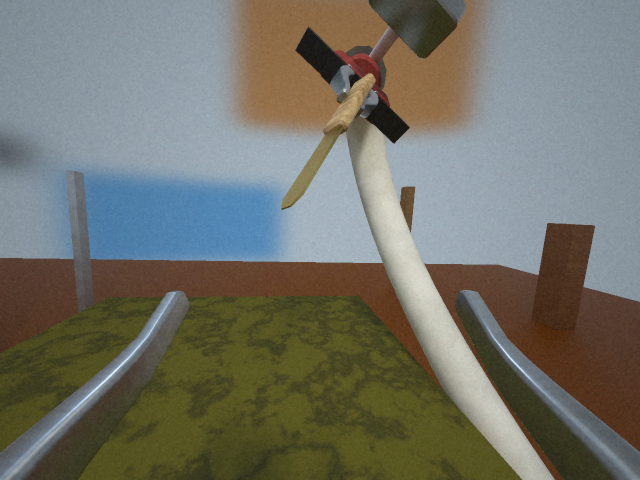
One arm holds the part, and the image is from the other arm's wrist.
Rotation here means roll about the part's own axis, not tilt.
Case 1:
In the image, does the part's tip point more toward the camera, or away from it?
toward
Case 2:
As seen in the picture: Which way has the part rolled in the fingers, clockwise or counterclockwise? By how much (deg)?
clockwise, 16.9°
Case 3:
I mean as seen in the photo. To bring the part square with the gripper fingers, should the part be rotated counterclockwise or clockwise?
counterclockwise
